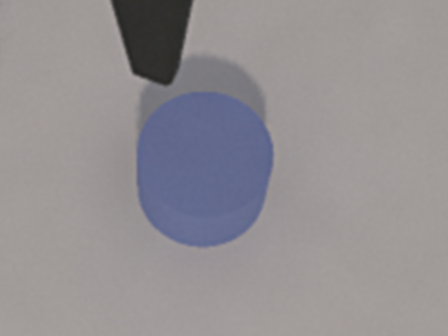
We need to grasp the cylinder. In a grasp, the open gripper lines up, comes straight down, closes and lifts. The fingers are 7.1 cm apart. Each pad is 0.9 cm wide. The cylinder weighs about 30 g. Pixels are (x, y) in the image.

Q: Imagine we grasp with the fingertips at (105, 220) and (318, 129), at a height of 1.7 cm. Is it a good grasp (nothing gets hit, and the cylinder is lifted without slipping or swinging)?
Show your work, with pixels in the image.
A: Way in: clear.
The fingers overlap it by 0.9 cm from their tips.
Width at the pads: 3.9 cm
Once gripped, the pads press on it head-on.
Weight: about 30 g
Center of mass: (203, 170), 0.4 cm horizontally from the middle of where it's gripped
The pads can hold that.
Answer: Yes.
